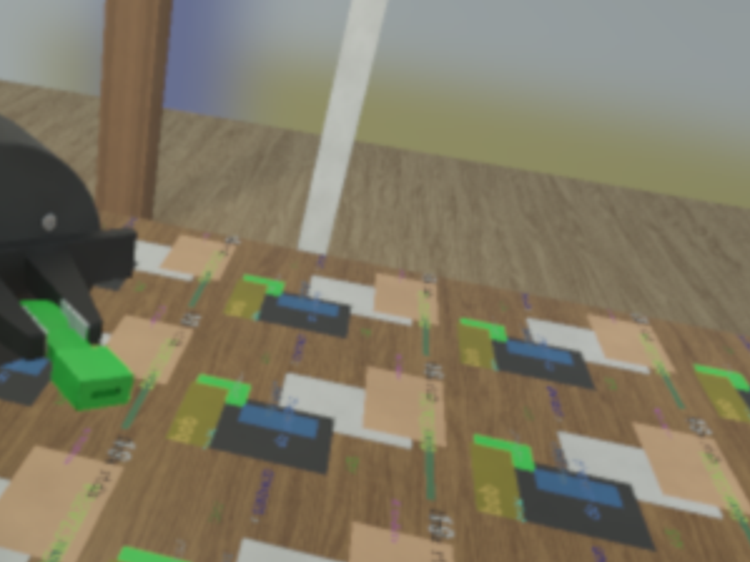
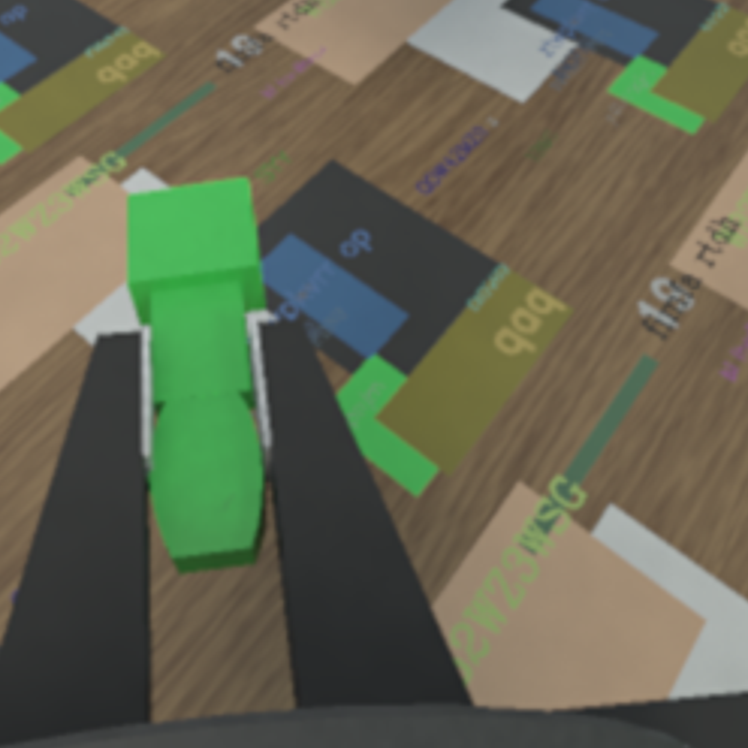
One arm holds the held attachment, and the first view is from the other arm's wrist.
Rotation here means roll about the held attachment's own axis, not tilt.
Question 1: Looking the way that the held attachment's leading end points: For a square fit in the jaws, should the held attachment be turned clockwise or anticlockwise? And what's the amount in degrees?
6° clockwise
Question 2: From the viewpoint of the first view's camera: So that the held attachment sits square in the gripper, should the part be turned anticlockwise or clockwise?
anticlockwise
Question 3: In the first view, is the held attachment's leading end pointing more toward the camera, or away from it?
toward
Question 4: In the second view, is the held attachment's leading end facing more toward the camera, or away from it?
away
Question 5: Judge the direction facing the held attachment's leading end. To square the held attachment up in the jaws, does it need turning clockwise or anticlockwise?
anticlockwise
